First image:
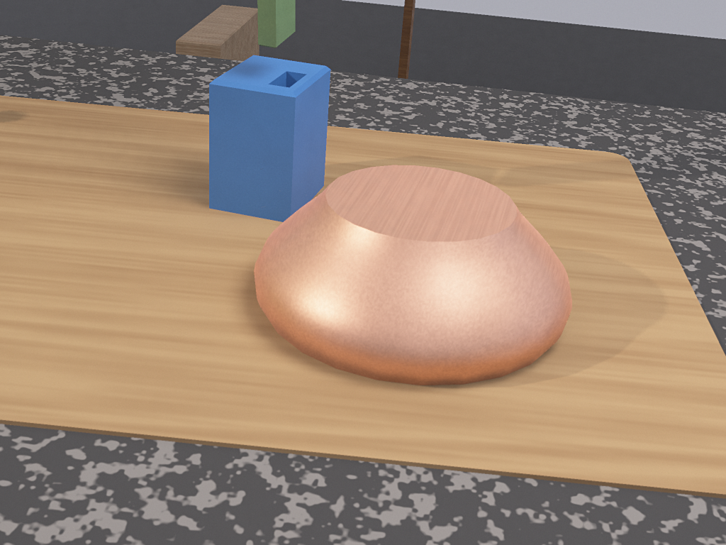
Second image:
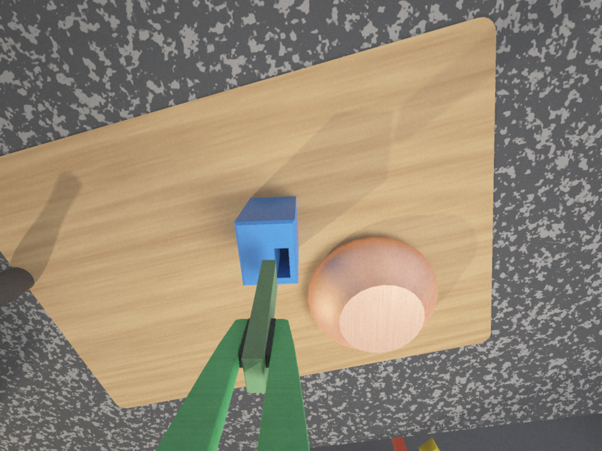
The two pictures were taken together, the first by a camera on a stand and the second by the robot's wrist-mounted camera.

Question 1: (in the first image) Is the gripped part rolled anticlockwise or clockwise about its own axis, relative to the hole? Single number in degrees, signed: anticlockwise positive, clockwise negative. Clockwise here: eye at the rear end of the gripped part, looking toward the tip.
-2
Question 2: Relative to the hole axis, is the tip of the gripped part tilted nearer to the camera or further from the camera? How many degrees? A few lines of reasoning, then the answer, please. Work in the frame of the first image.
If it were straight, the gripped part would be seen about 76° from end-on
It's seen about 70° from end-on
Its rear end leans 76 - 70 = 6° nearer to the camera, so its tip points further from the camera
Final answer: 6 degrees further
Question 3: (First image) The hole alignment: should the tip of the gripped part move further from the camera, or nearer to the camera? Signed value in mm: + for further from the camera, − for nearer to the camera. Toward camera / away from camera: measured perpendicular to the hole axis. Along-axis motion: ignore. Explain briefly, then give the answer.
The first image: tip at (277, 39), hole at (287, 79)
The second image: tip at (270, 273), hole at (282, 263)
Let g be the gap along the axis, d the offset away from the first image's camera, and s the offset to the right in the first image
s ≈ -5.4 mm
In the first image it looks 16.8 mm out along the axis: 0.96 g + 0.28 d = 16.8
In the second image it looks 7.1 mm out along the axis: 0.5 g - 0.75 d - 0.43 s = 7.1
Solving: g = 16.2 mm, d = 4.4 mm
Final answer: -4.4
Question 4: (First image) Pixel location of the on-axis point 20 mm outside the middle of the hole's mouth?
(289, 34)
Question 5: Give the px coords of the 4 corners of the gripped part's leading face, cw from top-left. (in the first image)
(260, 45), (278, 31), (293, 33), (275, 48)
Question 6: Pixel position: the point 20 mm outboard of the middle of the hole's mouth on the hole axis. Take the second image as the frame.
(280, 279)
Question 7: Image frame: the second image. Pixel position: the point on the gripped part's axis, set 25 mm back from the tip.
(265, 302)
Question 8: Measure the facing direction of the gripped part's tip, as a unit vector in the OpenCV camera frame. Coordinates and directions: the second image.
[-0.01, -0.47, 0.88]
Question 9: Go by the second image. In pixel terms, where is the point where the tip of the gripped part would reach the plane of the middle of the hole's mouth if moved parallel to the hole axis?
(272, 260)
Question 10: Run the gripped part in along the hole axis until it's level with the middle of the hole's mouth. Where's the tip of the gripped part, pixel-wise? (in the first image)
(275, 75)
